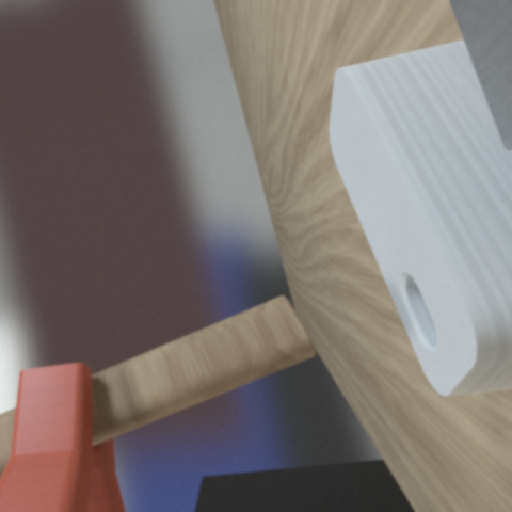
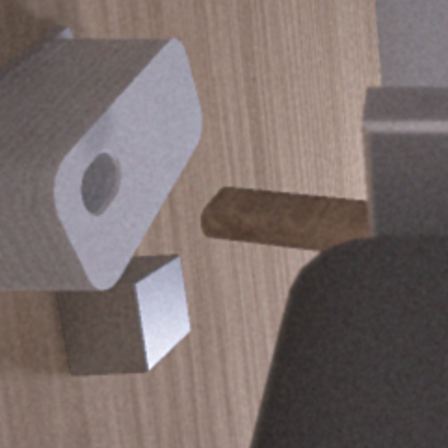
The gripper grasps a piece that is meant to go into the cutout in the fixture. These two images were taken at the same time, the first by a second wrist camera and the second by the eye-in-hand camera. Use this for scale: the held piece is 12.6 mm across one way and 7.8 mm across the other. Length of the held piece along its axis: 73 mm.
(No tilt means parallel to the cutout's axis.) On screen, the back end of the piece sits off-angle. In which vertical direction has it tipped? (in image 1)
Down
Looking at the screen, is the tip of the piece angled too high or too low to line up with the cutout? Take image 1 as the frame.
Too high
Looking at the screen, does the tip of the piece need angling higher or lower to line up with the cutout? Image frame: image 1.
Lower
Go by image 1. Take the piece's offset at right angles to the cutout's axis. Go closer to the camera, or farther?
Farther.
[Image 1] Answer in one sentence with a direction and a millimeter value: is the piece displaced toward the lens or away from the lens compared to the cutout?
It is displaced 6.5 mm toward the lens.
